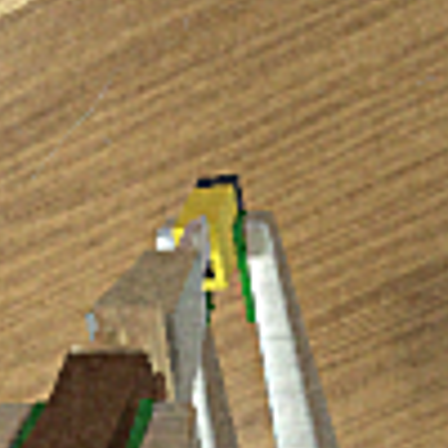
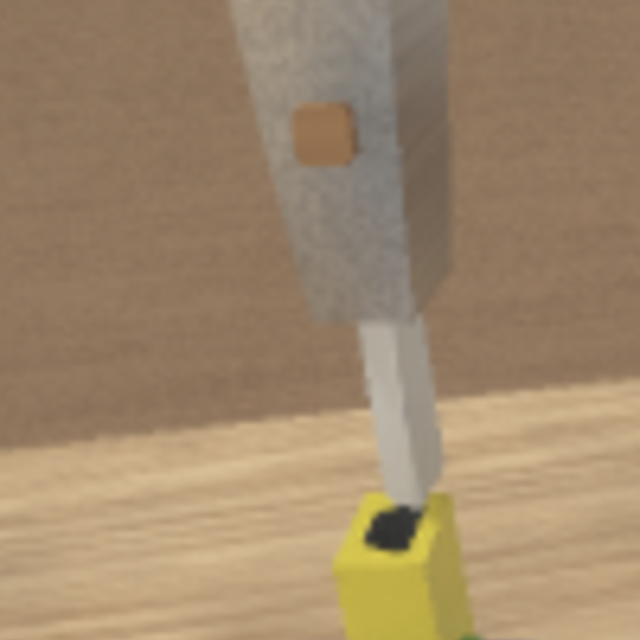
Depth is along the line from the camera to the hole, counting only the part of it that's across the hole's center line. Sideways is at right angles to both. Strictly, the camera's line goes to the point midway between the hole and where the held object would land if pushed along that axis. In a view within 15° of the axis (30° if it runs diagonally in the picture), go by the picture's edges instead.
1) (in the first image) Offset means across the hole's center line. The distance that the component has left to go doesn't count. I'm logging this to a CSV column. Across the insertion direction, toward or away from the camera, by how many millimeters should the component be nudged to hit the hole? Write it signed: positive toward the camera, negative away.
-4.5

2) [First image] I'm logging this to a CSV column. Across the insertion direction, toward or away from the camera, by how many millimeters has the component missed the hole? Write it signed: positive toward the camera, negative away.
4.5

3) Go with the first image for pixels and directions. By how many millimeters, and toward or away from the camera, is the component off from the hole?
4.5 mm toward the camera.
